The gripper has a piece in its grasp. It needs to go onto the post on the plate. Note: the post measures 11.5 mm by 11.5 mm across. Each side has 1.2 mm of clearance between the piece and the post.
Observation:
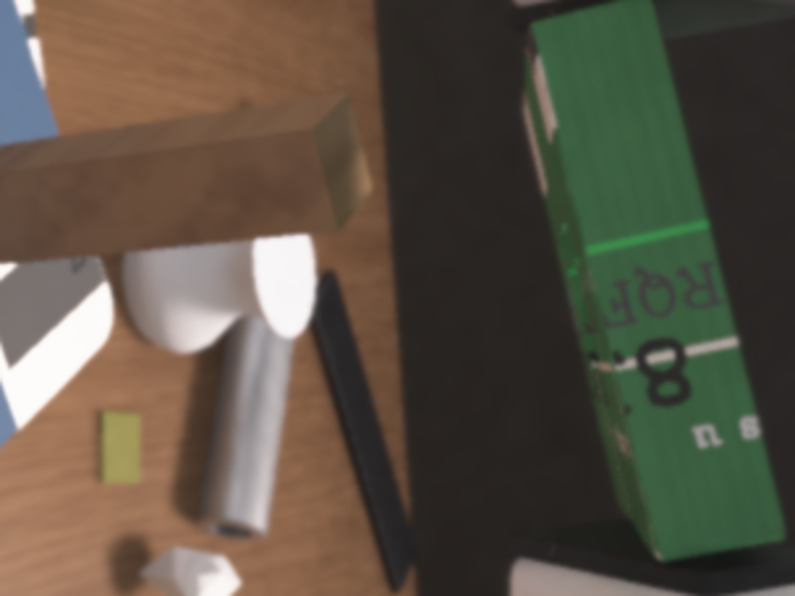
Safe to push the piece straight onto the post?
No. Tilt the piece's tail end 8° down in the image and 18° closer to the camera, pivoting on its leading end. Roll it 26° counterclockwise, as seen from its tail end. Shift the piece 16.0 mm up in the image and 4.5 mm farther from the camera. Then push it straight on.

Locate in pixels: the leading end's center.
(579, 298)

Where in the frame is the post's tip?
(343, 160)

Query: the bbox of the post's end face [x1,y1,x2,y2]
[311, 92, 372, 231]

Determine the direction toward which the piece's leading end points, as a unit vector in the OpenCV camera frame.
[-0.95, 0.22, 0.21]

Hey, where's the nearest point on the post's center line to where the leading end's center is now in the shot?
(575, 131)

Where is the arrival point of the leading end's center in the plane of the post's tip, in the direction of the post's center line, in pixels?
(341, 314)
